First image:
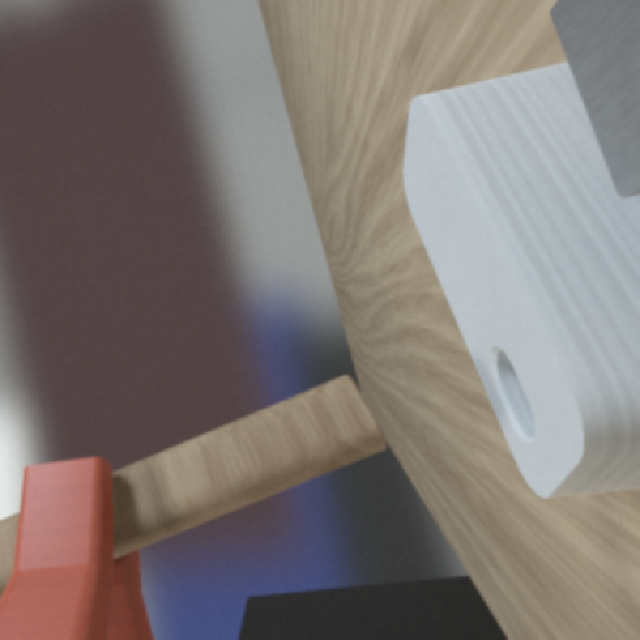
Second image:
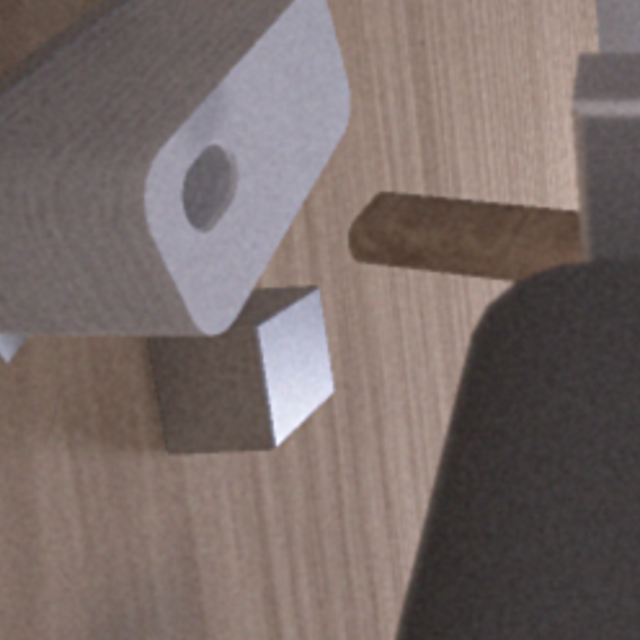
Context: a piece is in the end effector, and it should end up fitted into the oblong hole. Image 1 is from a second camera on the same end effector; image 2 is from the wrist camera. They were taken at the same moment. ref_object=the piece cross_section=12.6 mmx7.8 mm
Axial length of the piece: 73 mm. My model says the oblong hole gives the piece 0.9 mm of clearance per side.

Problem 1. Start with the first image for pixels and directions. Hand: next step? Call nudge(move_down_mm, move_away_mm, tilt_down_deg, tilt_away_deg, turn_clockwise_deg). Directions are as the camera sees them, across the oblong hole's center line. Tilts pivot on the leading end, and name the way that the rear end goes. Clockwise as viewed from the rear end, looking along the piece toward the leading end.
nudge(0.4, 6.5, -14, 1, 0)
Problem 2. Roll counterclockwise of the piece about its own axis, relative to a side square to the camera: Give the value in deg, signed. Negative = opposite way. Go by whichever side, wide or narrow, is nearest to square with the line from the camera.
19
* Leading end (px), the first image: x=367, y=410
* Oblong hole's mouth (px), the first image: x=511, y=393
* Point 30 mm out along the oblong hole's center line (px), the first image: x=319, y=419
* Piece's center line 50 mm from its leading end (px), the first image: x=82, y=527
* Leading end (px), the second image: x=370, y=226
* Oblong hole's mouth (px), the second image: x=211, y=185
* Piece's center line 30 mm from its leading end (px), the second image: x=557, y=247
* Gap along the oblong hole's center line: 22.9 mm
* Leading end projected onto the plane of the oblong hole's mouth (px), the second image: x=219, y=226
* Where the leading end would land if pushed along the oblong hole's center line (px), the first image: x=524, y=388
